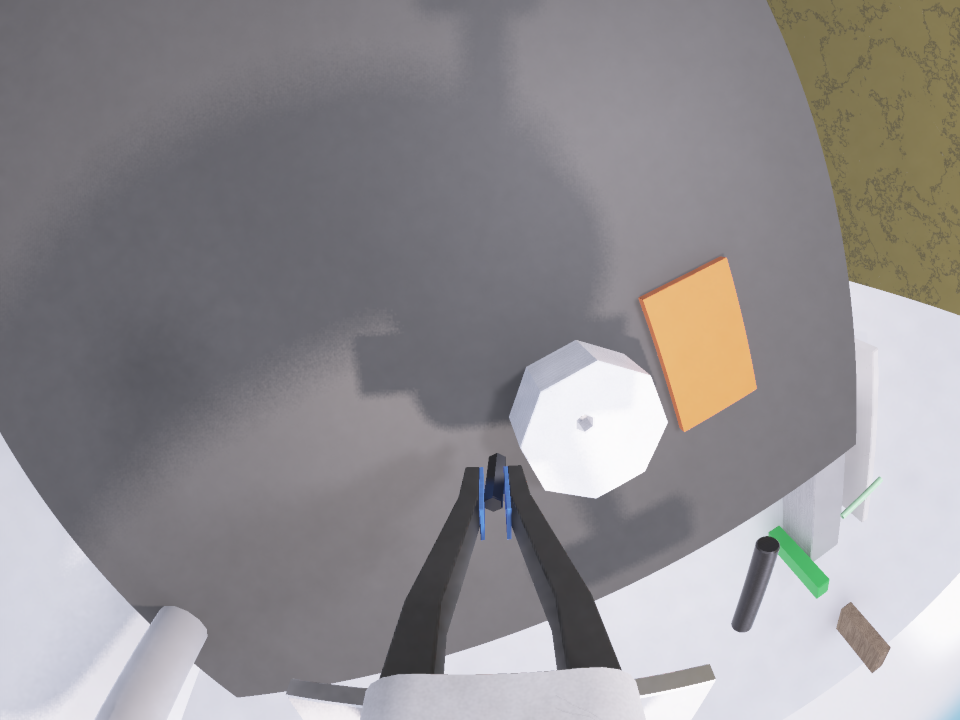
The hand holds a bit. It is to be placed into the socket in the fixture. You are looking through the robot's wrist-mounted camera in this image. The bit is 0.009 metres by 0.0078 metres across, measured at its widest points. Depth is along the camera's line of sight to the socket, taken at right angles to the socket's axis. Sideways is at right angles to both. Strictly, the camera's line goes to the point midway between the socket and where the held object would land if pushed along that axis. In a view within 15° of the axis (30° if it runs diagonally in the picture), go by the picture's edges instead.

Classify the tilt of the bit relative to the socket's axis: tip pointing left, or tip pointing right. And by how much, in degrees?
right, 12.2°
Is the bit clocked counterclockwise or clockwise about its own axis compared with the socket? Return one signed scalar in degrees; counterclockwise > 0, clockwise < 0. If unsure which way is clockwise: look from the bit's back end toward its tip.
-2.9
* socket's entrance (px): [585, 423]
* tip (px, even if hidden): [497, 459]
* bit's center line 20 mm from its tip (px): [494, 487]
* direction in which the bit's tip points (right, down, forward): [0.09, -0.41, 0.91]
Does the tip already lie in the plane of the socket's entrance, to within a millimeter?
no
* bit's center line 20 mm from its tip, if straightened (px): [503, 483]
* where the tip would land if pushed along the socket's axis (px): [495, 451]
